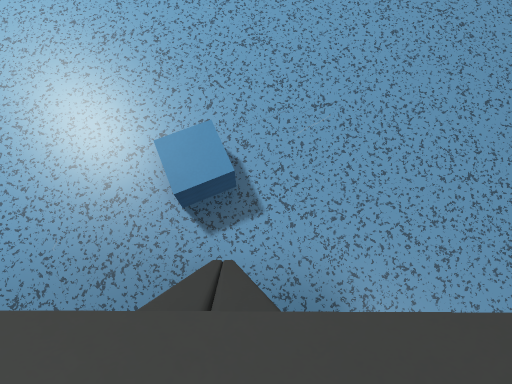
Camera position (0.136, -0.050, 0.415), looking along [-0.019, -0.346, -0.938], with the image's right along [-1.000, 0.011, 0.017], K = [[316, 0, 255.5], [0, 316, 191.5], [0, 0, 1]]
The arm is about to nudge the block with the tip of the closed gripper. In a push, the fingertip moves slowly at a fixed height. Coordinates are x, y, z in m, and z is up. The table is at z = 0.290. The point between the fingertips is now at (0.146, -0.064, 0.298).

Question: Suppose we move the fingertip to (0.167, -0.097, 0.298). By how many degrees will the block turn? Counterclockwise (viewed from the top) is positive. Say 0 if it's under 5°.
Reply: -31

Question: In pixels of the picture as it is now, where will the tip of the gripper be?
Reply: (171, 181)

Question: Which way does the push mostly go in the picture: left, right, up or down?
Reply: up
